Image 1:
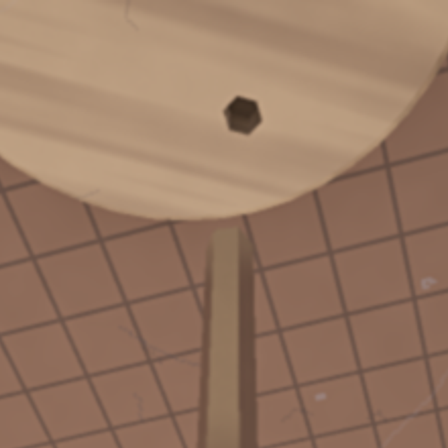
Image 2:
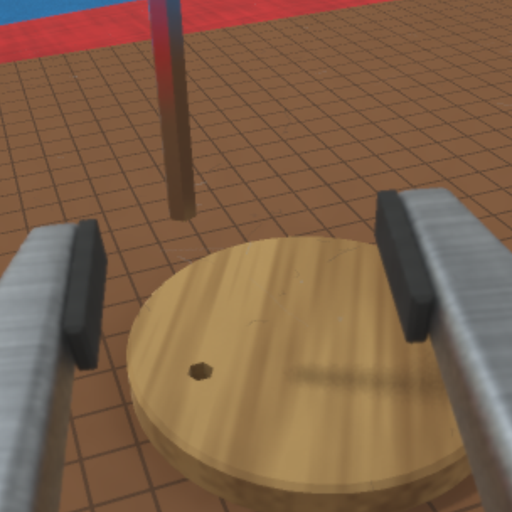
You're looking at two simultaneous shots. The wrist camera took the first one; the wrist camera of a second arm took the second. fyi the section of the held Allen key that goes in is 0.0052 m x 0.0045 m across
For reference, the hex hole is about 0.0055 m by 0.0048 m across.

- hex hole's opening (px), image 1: (242, 115)
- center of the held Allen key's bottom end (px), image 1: (229, 246)
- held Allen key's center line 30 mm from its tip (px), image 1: (227, 403)
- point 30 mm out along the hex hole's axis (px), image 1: (238, 213)
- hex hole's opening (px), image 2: (200, 371)
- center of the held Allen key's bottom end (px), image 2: (182, 215)
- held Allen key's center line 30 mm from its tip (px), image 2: (168, 48)
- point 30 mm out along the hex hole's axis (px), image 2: (190, 246)
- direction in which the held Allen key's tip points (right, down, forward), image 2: [0.07, 0.83, 0.56]
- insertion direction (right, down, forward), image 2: [0.07, 0.84, 0.54]
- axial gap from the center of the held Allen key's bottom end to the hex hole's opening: 36.2 mm
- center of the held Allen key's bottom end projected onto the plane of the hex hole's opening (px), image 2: (195, 368)
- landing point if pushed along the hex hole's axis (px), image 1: (236, 123)
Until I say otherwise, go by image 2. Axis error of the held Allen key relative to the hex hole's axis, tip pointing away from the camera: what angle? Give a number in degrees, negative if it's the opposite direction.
1
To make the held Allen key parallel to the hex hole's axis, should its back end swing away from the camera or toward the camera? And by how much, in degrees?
away, 1°
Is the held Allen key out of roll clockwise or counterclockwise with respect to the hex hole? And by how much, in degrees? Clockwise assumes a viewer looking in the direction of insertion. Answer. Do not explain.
counterclockwise, 22°
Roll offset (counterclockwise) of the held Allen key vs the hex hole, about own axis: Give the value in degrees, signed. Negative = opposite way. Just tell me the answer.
22
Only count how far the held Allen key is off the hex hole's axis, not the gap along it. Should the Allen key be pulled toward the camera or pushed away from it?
pulled
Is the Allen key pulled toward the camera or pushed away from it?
pushed
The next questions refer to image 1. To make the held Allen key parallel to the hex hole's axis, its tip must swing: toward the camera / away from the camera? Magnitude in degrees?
0°
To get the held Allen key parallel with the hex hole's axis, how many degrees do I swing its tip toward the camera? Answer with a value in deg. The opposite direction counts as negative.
0
